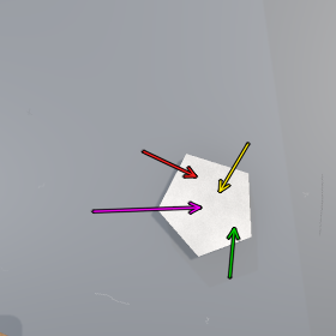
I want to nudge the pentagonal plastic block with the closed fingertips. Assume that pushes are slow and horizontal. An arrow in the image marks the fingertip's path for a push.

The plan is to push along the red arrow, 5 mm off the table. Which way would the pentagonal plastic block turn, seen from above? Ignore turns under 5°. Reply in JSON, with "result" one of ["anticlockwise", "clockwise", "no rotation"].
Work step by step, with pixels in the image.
The push goes from (143, 151) to (195, 176).
In the image, it goes mostly right.
The center of mass is at (209, 206).
The push's line passes above the center of mass.
Pushing right, above the center of mass, turns it clockwise.
Answer: {"result": "clockwise"}
